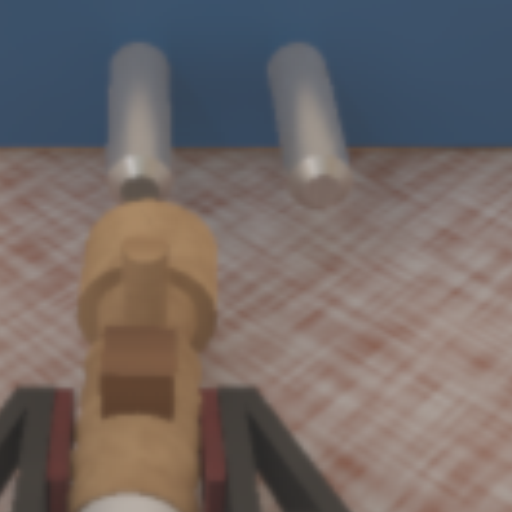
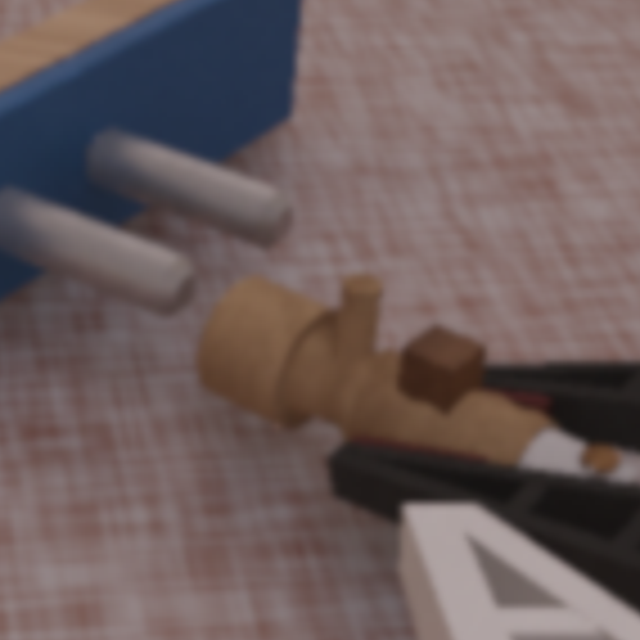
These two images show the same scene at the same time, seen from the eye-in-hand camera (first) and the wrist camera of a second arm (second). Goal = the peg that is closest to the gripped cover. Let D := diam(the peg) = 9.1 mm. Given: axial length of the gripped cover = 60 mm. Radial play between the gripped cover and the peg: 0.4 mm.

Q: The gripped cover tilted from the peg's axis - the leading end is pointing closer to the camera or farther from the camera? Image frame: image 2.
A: farther

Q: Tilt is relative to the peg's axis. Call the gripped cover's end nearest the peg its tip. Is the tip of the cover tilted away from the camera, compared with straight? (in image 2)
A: Yes

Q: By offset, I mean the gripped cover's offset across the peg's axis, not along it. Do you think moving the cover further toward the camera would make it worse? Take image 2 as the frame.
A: No

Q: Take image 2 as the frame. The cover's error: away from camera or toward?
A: Away from the camera.

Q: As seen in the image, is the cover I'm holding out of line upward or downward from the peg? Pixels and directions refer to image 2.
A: downward

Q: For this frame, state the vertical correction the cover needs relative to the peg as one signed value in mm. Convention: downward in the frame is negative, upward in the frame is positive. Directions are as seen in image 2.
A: +2.8 mm

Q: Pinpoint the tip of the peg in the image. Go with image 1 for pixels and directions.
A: (139, 191)

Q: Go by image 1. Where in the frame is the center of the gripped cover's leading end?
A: (151, 252)

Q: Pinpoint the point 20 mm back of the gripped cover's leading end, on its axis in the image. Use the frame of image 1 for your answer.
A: (144, 355)

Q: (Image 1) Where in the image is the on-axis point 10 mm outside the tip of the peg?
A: (139, 236)

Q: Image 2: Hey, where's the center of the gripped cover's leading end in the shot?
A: (234, 334)

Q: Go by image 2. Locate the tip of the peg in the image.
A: (186, 291)

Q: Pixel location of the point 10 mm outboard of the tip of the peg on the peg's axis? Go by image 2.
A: (246, 316)

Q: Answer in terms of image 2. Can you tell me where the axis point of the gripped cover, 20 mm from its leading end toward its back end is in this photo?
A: (354, 389)

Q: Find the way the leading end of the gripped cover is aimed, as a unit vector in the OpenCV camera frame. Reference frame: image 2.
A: [-0.76, -0.38, 0.53]

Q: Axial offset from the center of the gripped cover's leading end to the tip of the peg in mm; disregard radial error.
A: 7.4 mm

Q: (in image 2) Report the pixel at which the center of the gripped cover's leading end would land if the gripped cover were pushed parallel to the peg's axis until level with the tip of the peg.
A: (191, 316)

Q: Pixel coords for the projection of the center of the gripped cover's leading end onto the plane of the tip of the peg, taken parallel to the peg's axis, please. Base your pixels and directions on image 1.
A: (150, 219)
